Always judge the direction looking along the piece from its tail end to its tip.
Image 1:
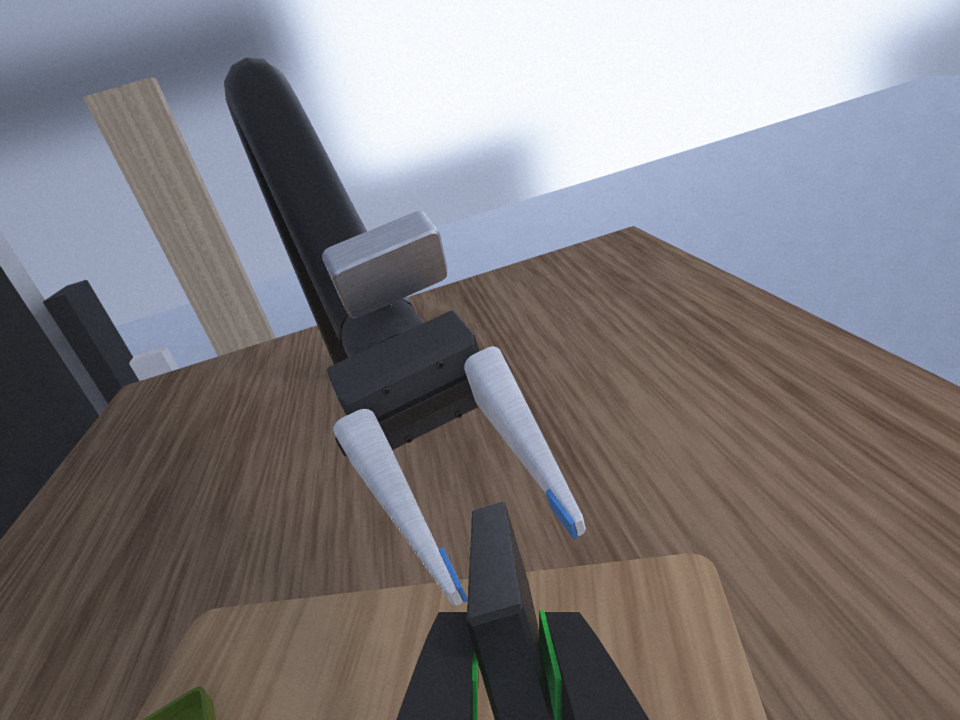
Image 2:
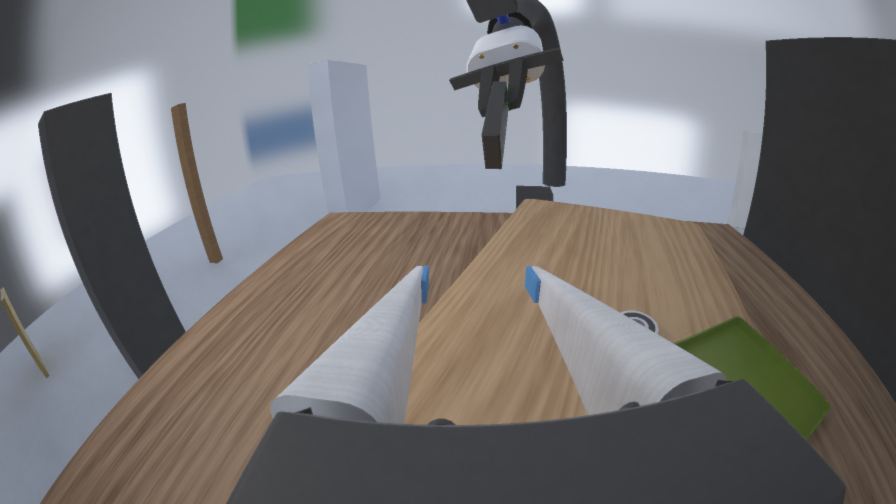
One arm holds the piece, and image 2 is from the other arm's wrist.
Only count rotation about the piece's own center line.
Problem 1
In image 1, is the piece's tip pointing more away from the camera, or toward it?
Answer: away

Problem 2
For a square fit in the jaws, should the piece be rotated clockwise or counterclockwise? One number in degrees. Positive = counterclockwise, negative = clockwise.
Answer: -16
